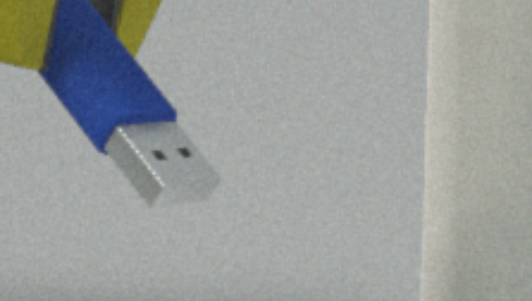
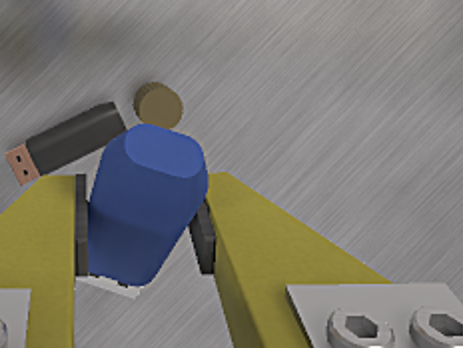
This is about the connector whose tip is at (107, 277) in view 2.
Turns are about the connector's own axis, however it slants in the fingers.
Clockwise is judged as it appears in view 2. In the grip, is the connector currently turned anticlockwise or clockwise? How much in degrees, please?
Clockwise, 17°

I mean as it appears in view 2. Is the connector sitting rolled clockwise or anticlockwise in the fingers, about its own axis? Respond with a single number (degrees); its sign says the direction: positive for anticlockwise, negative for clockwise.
-17

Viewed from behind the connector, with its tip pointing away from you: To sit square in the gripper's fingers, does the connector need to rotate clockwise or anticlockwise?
Anticlockwise

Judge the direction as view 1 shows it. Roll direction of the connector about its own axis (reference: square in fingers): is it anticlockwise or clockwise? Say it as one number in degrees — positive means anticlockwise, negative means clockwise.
17
